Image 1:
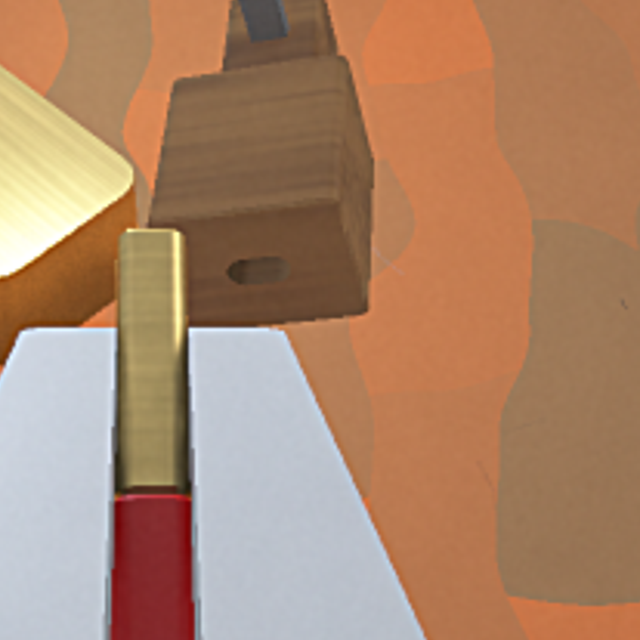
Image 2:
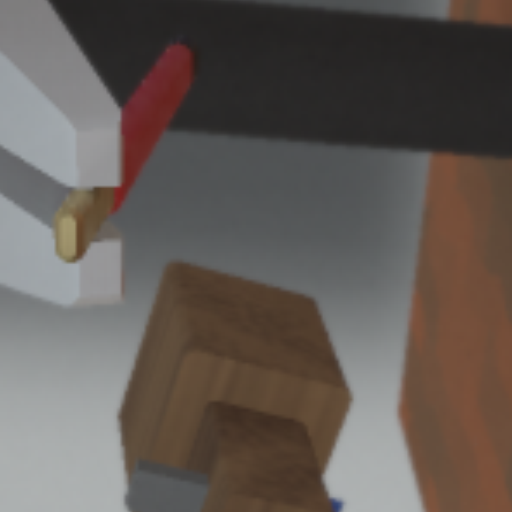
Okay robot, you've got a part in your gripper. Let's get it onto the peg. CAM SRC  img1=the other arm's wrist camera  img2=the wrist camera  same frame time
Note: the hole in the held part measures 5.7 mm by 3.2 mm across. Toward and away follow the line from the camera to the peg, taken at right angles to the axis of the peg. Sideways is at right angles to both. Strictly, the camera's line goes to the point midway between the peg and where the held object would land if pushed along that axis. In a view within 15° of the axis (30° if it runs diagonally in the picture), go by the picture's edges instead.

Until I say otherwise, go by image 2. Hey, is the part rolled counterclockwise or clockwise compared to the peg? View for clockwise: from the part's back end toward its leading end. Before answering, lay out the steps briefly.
Across its leading end, its midline runs from (140, 341) to (289, 379)
Matched to the peg, that would run from (137, 362) to (293, 358)
So it's rolled about 17° clockwise
Final answer: clockwise
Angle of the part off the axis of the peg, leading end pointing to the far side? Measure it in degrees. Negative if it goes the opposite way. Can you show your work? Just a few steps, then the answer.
Leading end at (216, 360)
20 mm back along its center line: (241, 460)
If it were straight, that would be at (197, 432)
The difference has a component of 10.5 px to the far side
At about 11.3 px/mm, that's 10.5 / 11.3 = 0.9 mm
Its back end leans asin(0.9 / 20) = 3° that way, so its leading end points to the near side
Final answer: -3
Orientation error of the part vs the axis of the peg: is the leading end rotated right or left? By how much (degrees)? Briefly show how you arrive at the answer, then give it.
Leading end at (216, 360)
20 mm back along its center line: (241, 460)
If it were straight, that would be at (197, 432)
The difference has a component of 51.8 px right
At about 12.05 px/mm, that's 51.8 / 12.05 = 4.3 mm
Its back end leans asin(4.3 / 20) = 12° that way, so its leading end points left
Final answer: 12 degrees left
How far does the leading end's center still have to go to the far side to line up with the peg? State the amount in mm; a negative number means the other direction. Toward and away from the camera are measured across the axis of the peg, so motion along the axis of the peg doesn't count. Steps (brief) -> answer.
Image 2: leading end at (216, 360), peg at (68, 236)
Image 1: leading end at (259, 270), peg at (151, 233)
Let g be the gap along the axis, d the offset away from image 2's camera, and s the offset to the right in image 2
s ≈ 17.0 mm
In image 2 it looks 1.9 mm out along the axis: 0.28 g + 0.95 d - 0.17 s = 1.9
In image 1 it looks -3.3 mm out along the axis: 0.81 g + 0.22 d - 0.54 s = -3.3
Solving: g = 6.4 mm, d = 3.2 mm
Final answer: -3.2
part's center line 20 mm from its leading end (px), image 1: (274, 125)
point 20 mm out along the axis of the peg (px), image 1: (150, 43)
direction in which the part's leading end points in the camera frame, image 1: [-0.12, 0.70, -0.71]
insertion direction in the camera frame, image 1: [0.01, 0.82, -0.57]
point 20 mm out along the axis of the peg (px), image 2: (32, 292)
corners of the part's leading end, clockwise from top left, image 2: (167, 256), (319, 297), (261, 456), (115, 421)
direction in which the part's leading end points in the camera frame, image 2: [-0.17, -0.52, 0.84]
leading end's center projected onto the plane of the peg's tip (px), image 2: (221, 340)
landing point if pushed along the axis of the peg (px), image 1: (262, 331)
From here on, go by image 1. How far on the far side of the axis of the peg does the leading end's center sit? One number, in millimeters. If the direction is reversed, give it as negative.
+14.9
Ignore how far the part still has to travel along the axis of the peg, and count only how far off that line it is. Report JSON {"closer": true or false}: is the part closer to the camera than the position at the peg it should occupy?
{"closer": false}
